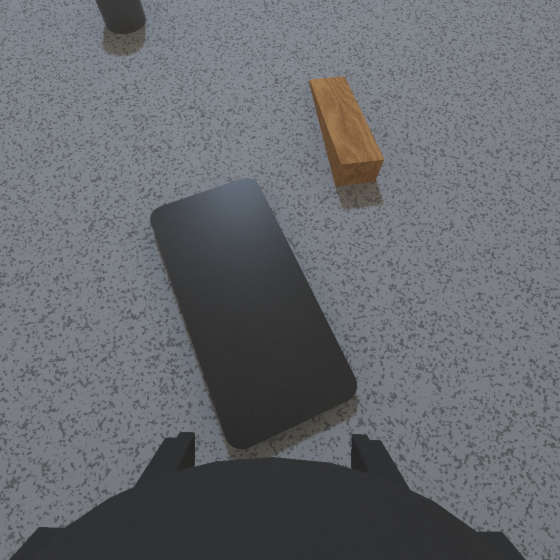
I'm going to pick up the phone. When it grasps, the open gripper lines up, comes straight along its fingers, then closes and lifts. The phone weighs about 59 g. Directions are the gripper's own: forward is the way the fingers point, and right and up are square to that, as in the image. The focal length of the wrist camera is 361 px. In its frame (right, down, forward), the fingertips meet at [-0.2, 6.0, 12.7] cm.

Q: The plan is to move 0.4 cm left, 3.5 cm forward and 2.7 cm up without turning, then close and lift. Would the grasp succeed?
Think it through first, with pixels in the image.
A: Open fingertips: [203, 348] and [326, 350]
Their height above the table: 2.3 cm
Way in: clear.
Between the pads: nothing. They close 1.4 cm short of it.
Answer: No

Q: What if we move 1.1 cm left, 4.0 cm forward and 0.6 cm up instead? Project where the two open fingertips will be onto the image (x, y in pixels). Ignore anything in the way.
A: [190, 392] and [309, 393]

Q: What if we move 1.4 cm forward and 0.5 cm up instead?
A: [203, 418] and [343, 420]
